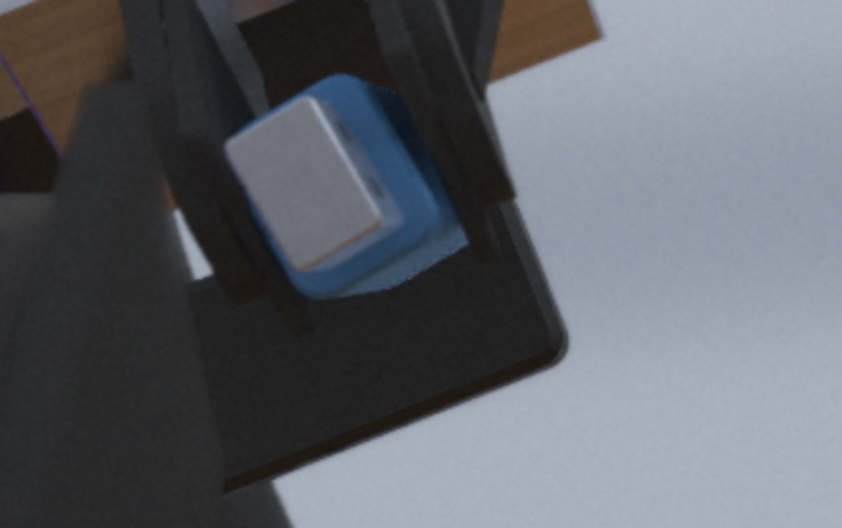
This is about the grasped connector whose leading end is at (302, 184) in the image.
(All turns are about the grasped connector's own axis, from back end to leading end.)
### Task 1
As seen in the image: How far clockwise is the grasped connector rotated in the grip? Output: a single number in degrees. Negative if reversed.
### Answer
-9

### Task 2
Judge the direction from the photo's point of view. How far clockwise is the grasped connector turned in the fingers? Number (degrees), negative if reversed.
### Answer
-9

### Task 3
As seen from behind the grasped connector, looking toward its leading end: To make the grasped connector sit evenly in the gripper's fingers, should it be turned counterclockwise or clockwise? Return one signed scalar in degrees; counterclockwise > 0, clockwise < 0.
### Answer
9
